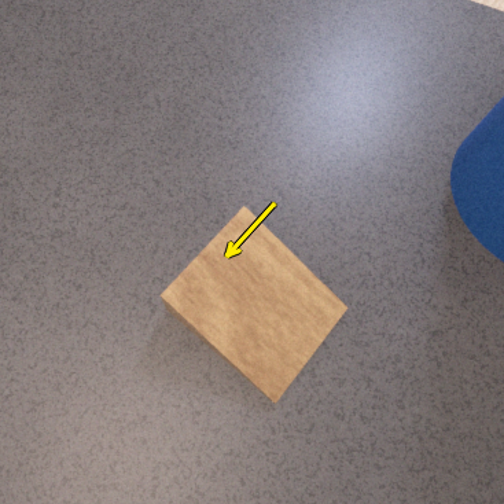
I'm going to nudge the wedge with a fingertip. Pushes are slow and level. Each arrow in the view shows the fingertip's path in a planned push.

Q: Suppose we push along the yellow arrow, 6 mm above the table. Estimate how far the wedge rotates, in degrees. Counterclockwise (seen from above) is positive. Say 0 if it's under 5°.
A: 23
